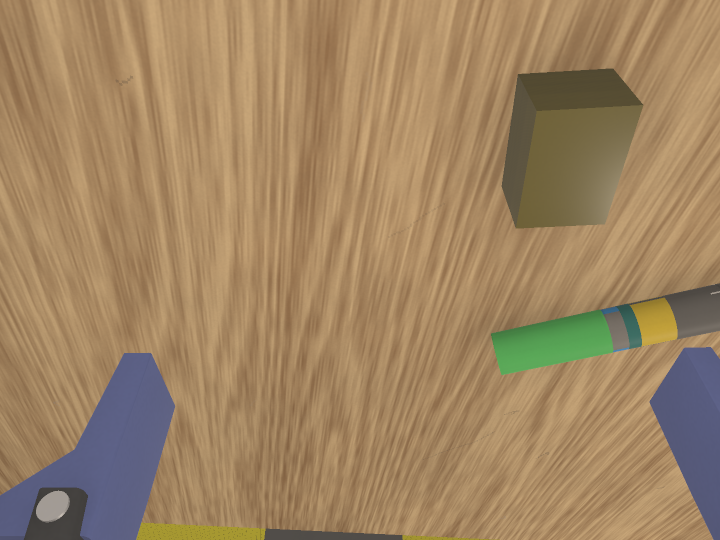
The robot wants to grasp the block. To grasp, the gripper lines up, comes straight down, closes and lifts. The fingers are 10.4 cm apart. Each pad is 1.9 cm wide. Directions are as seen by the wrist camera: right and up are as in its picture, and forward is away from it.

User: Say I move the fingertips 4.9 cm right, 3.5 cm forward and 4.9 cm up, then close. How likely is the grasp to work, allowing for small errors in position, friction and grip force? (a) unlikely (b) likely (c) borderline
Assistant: b

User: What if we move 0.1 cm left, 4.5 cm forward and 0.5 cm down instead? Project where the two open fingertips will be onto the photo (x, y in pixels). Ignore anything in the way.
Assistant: [218, 366] and [574, 362]

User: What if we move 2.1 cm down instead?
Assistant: [162, 482] and [663, 478]
